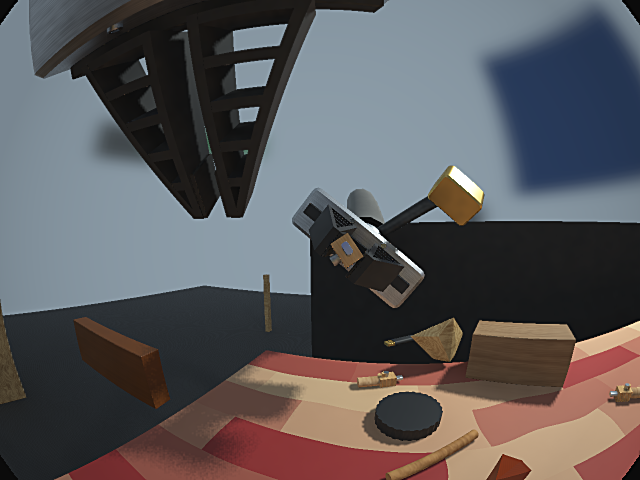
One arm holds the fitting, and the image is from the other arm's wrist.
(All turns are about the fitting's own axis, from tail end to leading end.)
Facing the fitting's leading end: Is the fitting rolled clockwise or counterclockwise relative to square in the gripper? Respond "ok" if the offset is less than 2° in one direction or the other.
Clockwise
